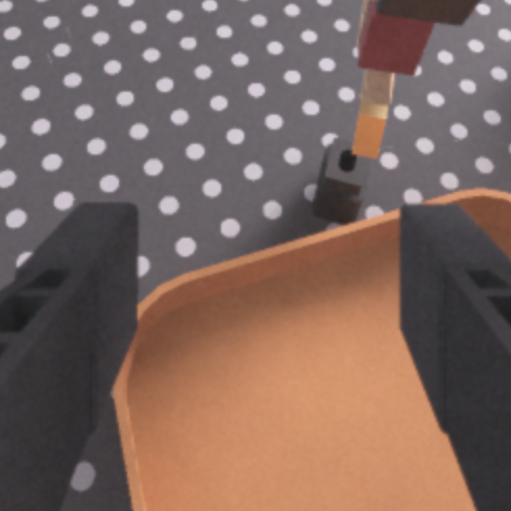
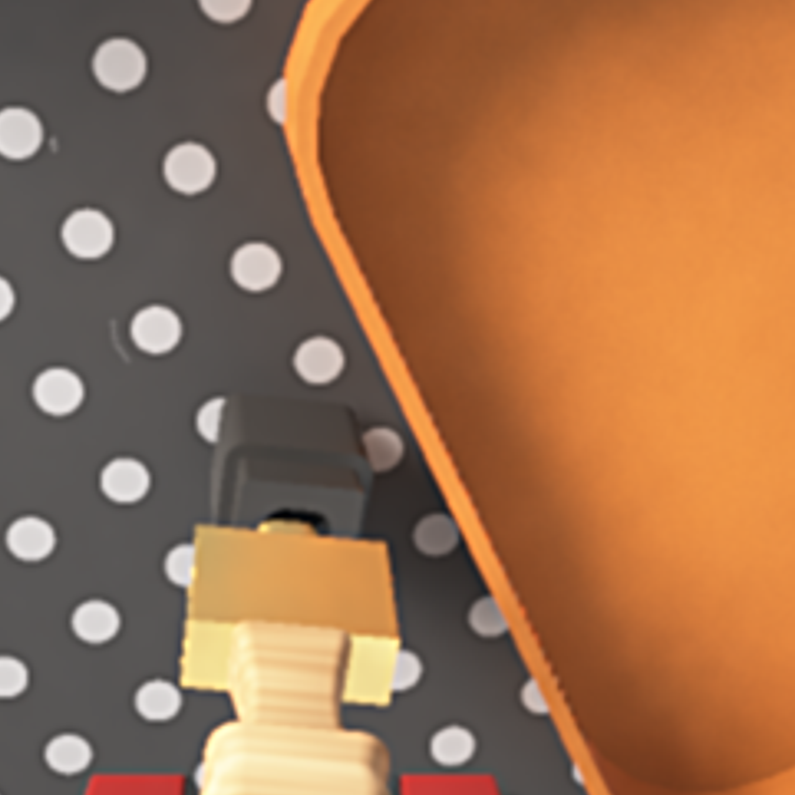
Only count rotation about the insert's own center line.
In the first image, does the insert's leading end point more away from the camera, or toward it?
away
